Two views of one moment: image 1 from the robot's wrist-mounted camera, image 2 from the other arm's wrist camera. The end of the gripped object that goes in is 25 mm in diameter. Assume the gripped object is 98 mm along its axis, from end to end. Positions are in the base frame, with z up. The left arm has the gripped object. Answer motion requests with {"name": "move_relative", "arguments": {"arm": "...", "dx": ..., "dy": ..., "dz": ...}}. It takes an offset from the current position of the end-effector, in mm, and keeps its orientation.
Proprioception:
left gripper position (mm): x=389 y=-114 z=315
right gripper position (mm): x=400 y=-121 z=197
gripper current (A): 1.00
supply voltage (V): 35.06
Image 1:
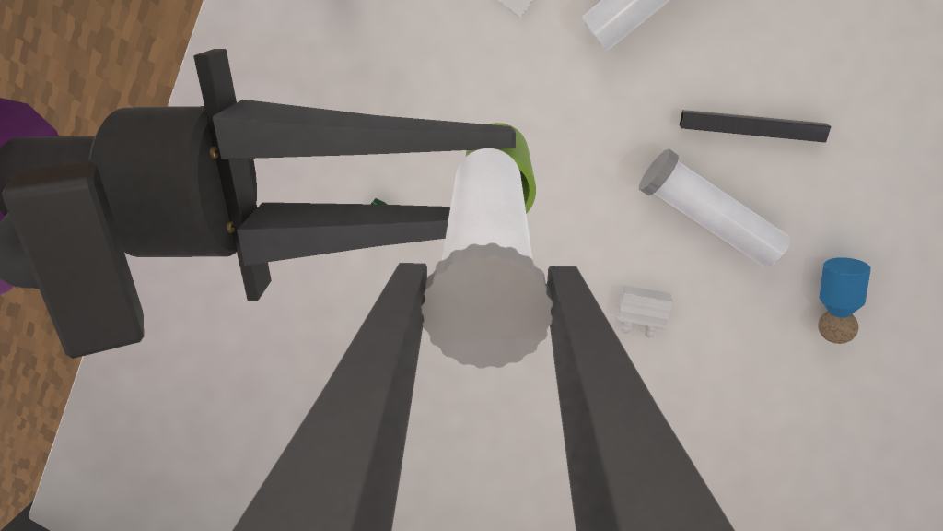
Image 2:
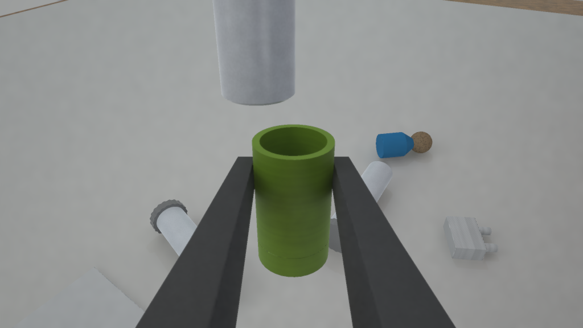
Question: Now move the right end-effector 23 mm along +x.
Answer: {"name": "move_relative", "arguments": {"arm": "right", "dx": 23, "dy": 0, "dz": 0}}
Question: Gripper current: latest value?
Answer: 1.00 A
